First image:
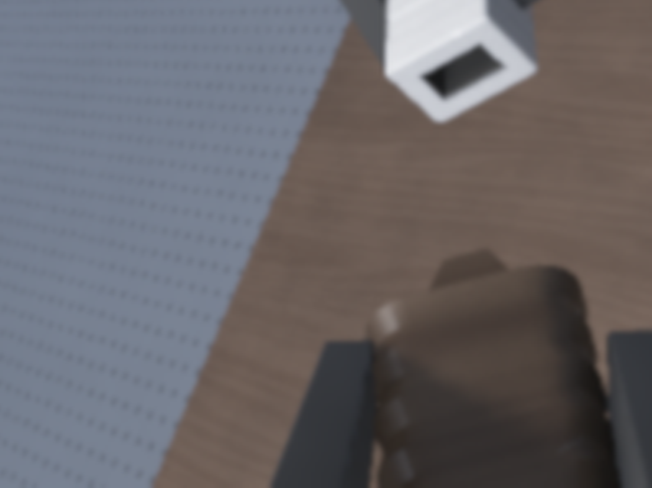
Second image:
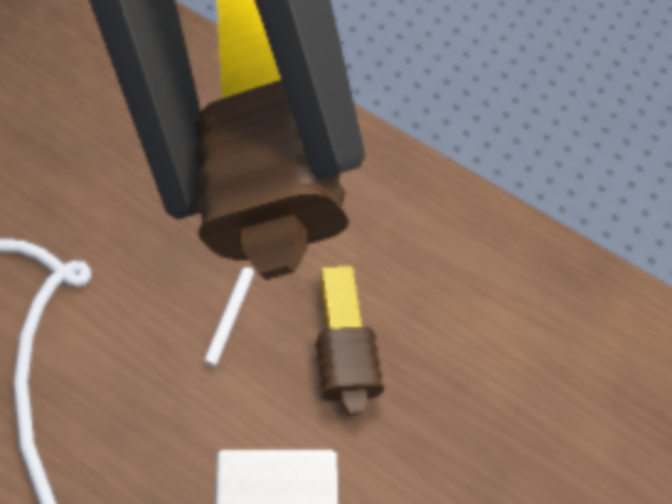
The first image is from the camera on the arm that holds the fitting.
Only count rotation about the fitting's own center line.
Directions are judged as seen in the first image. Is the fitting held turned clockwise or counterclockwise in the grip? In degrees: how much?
counterclockwise, 10°
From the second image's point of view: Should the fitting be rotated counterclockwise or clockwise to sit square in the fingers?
counterclockwise
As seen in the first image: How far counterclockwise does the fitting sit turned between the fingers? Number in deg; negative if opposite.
10
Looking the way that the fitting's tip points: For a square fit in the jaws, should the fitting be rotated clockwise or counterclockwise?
clockwise
